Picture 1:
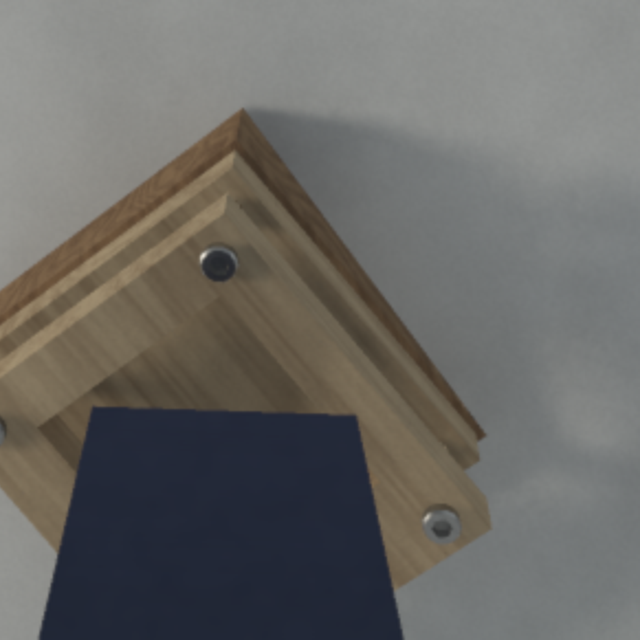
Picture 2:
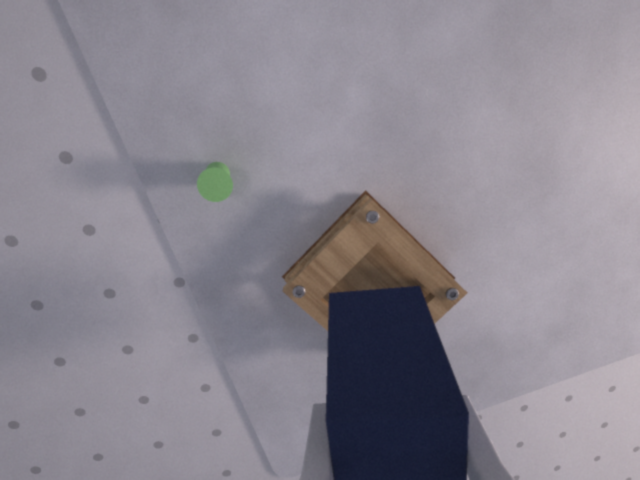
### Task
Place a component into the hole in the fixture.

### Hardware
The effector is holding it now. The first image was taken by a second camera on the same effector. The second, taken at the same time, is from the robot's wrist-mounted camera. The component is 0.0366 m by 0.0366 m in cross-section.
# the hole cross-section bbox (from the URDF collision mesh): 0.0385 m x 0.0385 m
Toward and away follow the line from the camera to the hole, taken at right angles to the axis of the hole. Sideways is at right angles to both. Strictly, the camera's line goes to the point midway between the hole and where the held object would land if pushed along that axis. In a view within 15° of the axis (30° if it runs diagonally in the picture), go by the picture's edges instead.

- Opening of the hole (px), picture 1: (206, 454)
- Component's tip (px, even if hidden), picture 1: (222, 542)
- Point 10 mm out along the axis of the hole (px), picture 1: (199, 498)
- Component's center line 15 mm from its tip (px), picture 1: (221, 610)
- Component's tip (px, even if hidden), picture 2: (376, 326)
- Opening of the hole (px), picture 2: (377, 298)
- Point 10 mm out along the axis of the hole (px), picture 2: (381, 306)
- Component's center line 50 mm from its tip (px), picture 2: (391, 419)
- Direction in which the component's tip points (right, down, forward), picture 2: [0.04, -0.39, 0.92]
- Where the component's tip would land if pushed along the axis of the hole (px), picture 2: (368, 306)
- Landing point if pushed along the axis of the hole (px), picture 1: (234, 435)
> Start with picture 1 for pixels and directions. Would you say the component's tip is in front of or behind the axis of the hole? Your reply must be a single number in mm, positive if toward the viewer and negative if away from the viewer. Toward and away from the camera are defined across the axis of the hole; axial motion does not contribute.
4.1
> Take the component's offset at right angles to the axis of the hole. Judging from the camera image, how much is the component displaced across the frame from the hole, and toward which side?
4.0 mm toward the right
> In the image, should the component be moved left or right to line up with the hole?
Left
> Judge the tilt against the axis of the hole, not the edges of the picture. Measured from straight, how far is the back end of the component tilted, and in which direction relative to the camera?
10°, toward the camera
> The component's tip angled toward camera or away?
away
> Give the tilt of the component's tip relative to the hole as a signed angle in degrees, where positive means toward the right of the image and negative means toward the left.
-3°
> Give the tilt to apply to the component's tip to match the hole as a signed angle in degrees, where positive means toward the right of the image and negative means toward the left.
+3°
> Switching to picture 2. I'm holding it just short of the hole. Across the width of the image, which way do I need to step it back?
To the right.
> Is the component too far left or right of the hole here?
left
